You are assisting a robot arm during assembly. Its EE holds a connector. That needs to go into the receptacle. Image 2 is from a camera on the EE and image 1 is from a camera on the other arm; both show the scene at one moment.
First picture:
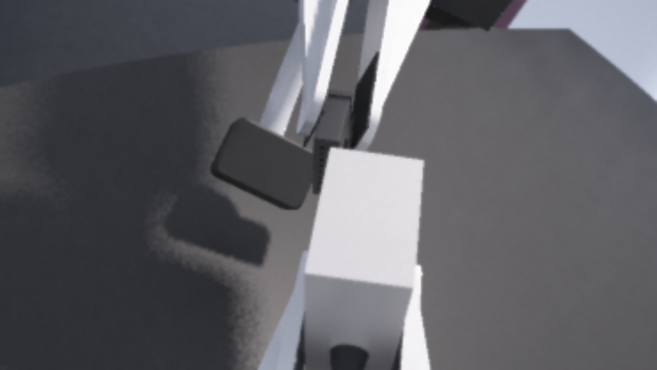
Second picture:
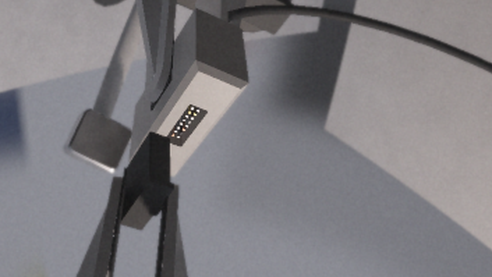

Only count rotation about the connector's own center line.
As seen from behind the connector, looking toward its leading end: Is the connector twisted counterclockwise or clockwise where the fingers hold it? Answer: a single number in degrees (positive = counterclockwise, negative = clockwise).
-20
